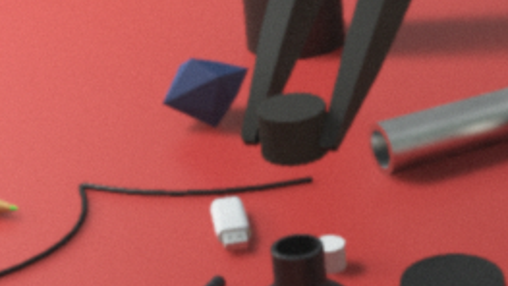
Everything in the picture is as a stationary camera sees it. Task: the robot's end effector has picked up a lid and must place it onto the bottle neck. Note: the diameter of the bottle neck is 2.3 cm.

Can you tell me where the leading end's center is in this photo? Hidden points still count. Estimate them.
x=295, y=150
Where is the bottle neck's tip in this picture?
x=297, y=245
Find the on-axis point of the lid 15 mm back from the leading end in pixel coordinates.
x=292, y=118
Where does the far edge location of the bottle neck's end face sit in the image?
x=296, y=233
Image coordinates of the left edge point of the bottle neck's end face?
x=271, y=248
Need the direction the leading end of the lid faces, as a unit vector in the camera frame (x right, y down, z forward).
[0.08, 0.92, 0.38]
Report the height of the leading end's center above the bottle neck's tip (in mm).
44.3
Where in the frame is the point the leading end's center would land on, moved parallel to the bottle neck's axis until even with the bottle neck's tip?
x=304, y=245
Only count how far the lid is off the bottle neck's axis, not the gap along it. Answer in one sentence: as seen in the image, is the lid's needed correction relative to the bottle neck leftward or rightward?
Its needed correction is leftward.
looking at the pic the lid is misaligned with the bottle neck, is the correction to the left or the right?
to the left
